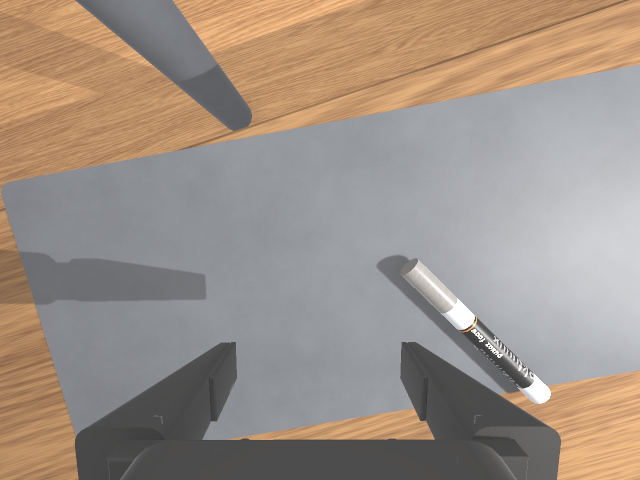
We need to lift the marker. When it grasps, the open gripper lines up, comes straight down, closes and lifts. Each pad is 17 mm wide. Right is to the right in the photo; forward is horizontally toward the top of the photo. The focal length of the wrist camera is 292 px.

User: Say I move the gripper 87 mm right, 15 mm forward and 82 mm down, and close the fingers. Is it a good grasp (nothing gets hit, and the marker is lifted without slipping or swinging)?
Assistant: Yes

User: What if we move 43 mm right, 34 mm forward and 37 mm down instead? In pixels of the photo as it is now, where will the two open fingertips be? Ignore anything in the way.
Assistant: (331, 266) and (462, 266)

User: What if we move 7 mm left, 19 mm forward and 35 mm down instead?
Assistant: (239, 293) and (370, 293)
